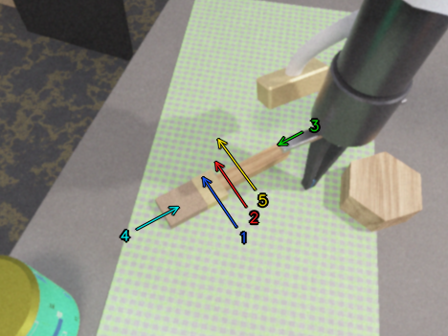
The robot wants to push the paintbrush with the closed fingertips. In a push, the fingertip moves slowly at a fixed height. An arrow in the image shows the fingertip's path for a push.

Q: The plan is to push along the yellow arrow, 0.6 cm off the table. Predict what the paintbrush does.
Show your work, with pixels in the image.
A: The push goes from (255, 189) to (218, 139).
In the image, it goes mostly up.
The center of mass is at (219, 184).
The push's line passes right of the center of mass.
Pushing up, right of the center of mass, turns it counterclockwise.
Answer: It slides, and turns counterclockwise by about 45° (seen from above).
